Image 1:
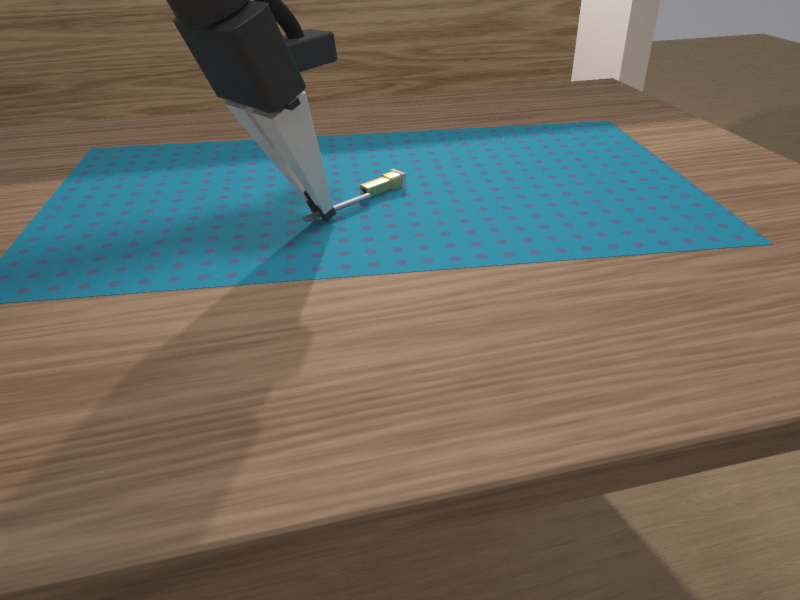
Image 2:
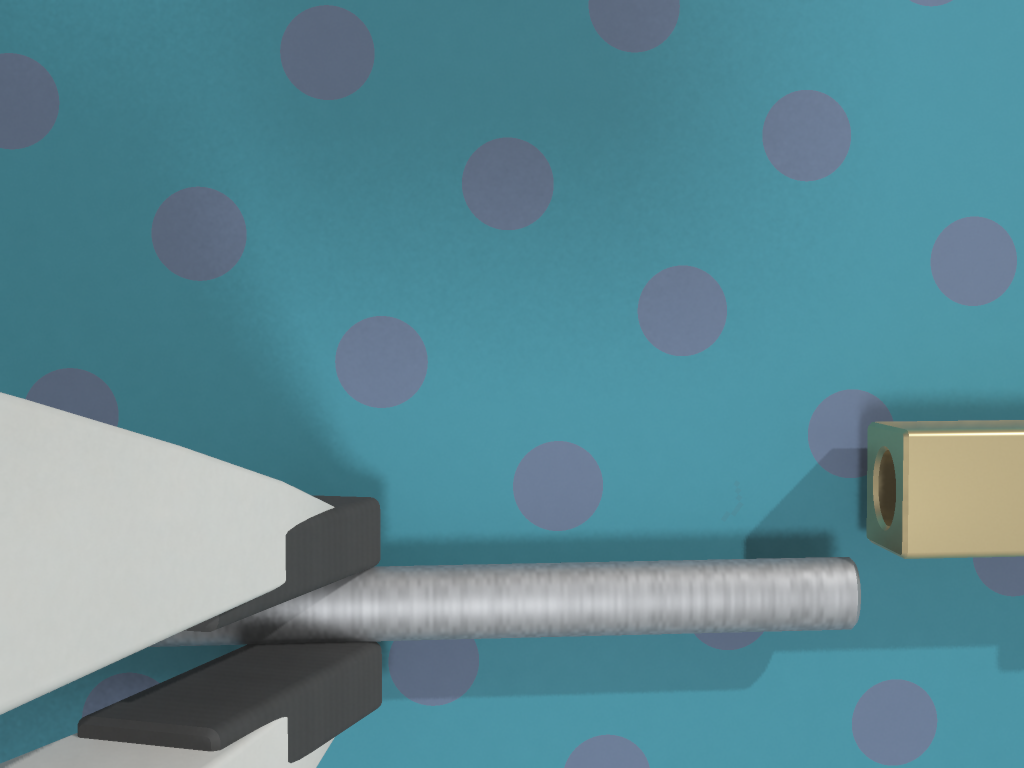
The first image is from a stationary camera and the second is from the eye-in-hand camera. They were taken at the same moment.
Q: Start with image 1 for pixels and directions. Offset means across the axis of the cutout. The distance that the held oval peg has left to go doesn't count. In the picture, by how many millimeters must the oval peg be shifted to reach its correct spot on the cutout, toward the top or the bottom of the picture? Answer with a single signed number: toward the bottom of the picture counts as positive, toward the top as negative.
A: -5.3 mm
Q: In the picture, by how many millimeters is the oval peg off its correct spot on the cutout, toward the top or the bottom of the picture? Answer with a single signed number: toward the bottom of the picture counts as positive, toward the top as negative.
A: +5.3 mm
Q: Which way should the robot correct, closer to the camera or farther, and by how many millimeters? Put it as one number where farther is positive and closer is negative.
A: +9.2 mm
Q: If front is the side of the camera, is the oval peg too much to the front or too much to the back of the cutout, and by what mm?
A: Too much to the front, 9.2 mm.
